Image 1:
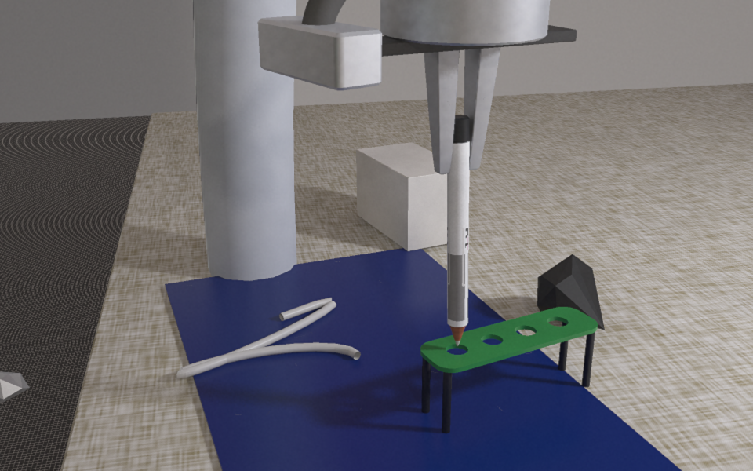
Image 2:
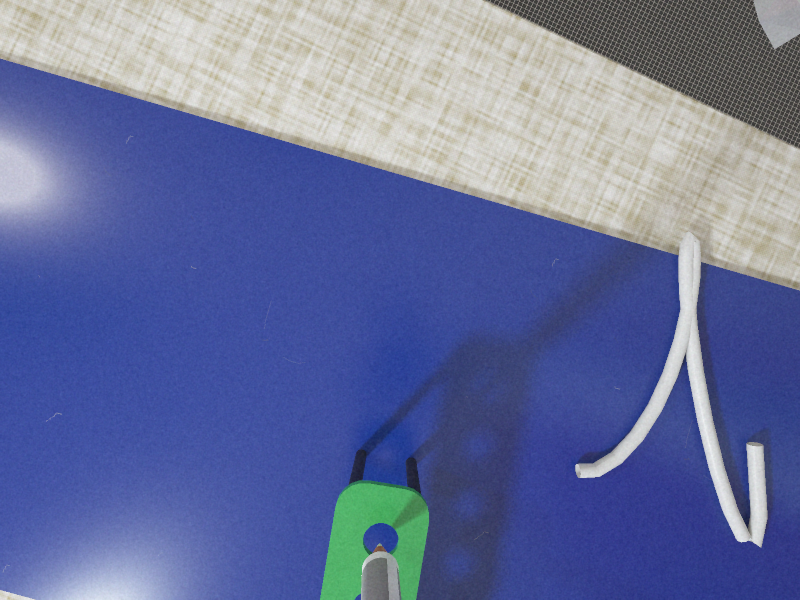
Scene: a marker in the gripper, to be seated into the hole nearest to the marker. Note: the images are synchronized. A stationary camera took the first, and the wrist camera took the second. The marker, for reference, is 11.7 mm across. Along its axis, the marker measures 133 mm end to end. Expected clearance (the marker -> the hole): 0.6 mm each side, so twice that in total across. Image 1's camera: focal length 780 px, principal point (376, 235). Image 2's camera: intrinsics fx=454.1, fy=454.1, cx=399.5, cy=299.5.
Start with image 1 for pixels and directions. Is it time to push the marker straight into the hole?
Yes. It's lined up and straight, so guide it straight in.
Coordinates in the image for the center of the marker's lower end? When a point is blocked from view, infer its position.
(457, 345)
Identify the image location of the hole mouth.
(456, 349)
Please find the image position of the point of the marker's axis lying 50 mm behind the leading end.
(457, 264)
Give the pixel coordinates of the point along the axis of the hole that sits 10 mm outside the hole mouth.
(457, 334)
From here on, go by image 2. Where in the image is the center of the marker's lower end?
(379, 545)
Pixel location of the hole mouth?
(380, 540)
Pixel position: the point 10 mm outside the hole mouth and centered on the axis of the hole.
(380, 556)
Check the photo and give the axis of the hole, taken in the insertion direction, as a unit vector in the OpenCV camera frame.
[-0.02, 0.00, 1.00]
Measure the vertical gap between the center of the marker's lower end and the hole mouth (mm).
3 mm
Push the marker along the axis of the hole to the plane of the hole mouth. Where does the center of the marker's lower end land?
(379, 540)
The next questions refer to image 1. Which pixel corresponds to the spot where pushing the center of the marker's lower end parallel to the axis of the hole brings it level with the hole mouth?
(457, 349)
